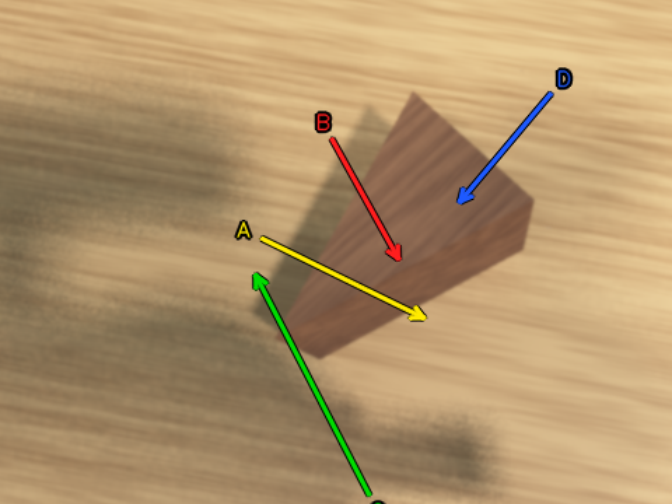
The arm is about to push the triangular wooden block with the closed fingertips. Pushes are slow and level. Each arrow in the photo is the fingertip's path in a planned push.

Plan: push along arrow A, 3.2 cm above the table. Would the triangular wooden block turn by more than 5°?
Yes
